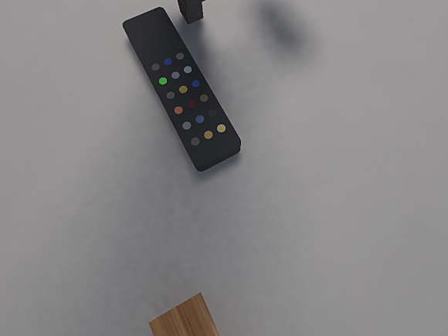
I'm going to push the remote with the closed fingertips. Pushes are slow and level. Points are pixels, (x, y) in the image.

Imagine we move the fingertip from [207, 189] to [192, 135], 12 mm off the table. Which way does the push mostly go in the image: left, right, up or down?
up

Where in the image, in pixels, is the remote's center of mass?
[179, 83]

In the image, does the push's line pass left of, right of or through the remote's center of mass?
Through it

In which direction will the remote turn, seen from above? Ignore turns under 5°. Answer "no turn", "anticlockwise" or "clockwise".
no turn
